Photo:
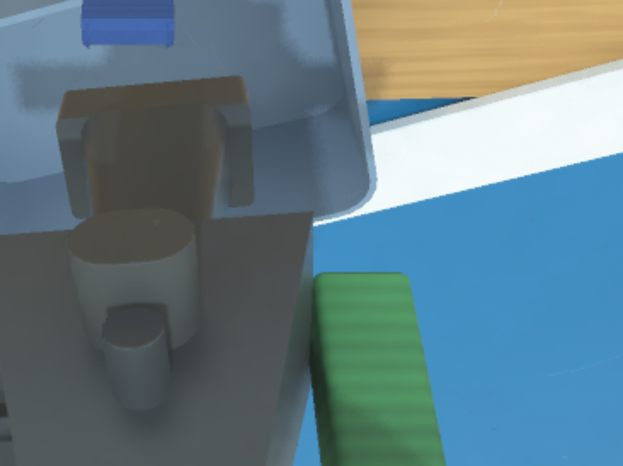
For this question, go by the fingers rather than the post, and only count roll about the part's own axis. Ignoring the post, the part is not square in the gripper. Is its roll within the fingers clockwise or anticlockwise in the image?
Anticlockwise
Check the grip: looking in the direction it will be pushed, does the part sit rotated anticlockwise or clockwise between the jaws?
It sits rotated anticlockwise between the jaws.
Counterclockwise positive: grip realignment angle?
-6°
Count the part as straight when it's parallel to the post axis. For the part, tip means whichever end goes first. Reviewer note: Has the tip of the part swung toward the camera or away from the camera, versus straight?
The tip has swung 14° away from the camera.
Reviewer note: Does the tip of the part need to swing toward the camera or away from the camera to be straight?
The tip needs to swing 14° toward the camera.
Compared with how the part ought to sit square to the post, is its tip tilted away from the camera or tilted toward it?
Away from the camera
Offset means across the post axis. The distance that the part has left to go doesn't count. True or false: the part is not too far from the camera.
False
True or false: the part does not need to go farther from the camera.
True
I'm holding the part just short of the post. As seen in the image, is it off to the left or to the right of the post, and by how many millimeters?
To the right, 5 mm
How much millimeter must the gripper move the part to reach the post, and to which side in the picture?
5 mm to the left
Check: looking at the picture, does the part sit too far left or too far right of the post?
Too far right
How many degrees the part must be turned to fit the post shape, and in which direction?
6° clockwise
